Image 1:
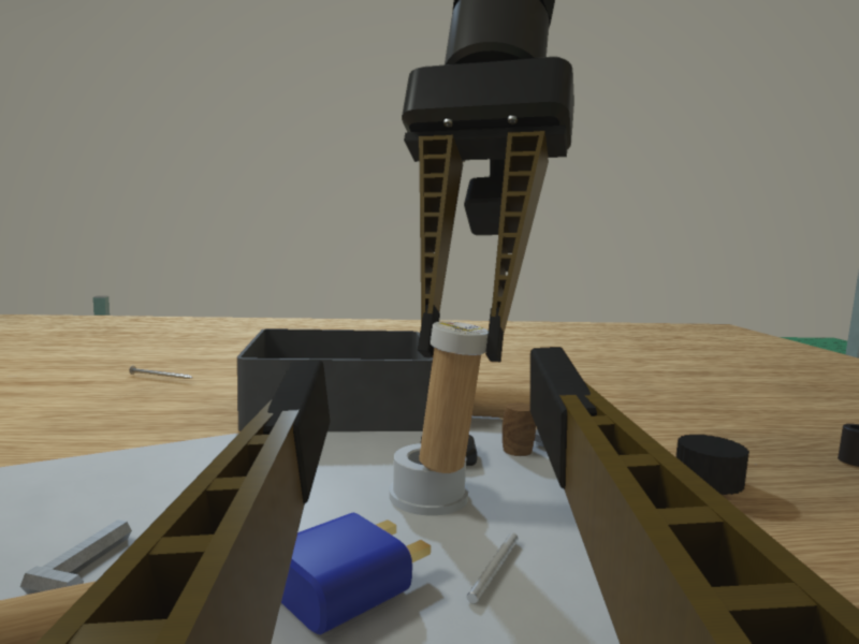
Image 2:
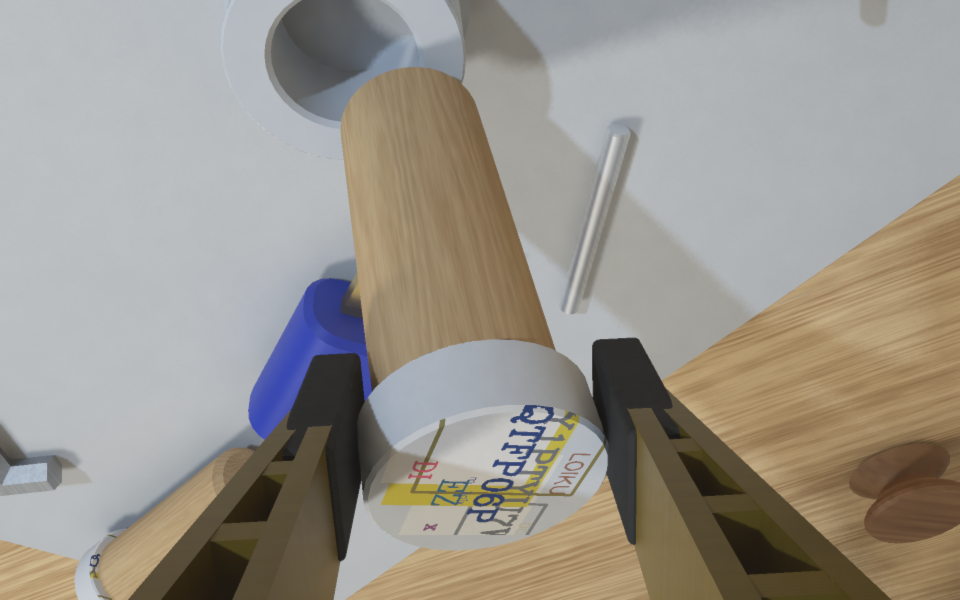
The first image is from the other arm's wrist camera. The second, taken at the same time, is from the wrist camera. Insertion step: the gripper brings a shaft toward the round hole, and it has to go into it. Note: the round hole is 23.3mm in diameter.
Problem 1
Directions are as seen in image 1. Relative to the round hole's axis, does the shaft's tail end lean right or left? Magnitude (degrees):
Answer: 6° right
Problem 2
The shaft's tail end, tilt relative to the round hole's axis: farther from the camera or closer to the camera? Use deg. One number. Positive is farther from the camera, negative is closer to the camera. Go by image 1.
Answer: -2
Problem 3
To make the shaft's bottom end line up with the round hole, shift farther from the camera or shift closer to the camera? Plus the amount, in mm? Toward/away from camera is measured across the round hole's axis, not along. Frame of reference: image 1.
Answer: 13.2 mm farther
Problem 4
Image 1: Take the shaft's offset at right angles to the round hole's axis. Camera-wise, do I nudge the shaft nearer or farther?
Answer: farther
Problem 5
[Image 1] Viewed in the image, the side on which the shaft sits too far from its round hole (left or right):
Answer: Right
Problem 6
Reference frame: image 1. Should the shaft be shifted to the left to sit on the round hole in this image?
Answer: Yes
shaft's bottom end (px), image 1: [441, 464]
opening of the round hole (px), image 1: [430, 456]
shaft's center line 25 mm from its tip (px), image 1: [448, 418]
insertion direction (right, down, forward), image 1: [-0.04, 0.99, 0.16]
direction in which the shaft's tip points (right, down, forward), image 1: [-0.13, 0.97, 0.19]
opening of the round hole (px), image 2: [345, 63]
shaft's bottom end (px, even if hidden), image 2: [409, 122]
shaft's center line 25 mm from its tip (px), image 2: [430, 217]
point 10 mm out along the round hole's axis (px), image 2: [343, 97]
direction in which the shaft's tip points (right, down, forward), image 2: [-0.18, -0.70, 0.69]
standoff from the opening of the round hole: 1.1 mm
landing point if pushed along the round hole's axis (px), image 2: [409, 118]
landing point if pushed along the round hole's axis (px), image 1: [441, 466]
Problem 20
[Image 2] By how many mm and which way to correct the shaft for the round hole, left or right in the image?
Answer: 10.4 mm left
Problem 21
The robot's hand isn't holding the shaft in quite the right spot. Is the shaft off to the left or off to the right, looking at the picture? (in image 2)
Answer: It's off to the right.
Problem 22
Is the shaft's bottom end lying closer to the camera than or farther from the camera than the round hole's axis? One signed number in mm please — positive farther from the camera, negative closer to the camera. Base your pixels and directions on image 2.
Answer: +10.0
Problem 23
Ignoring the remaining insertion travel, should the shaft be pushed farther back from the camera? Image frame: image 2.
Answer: No.
